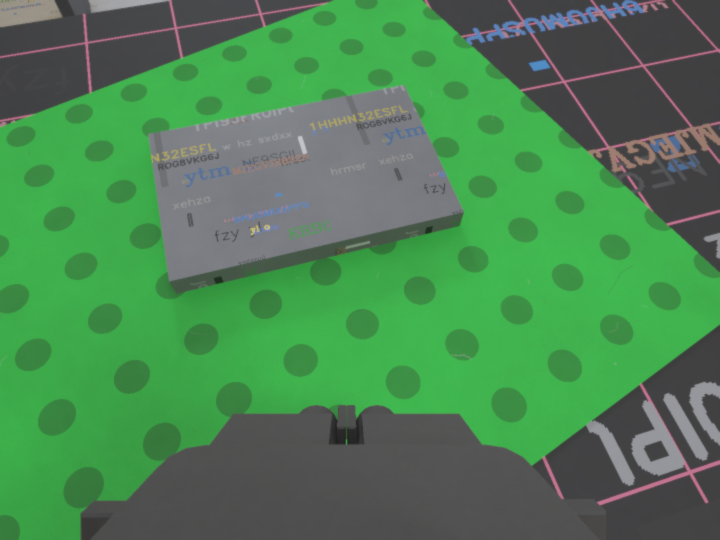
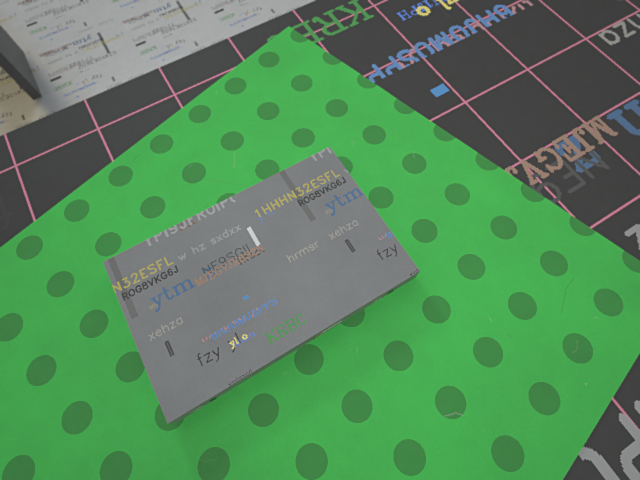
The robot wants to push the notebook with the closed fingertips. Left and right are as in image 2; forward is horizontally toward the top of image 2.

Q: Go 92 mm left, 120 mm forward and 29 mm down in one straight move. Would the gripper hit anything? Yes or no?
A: No
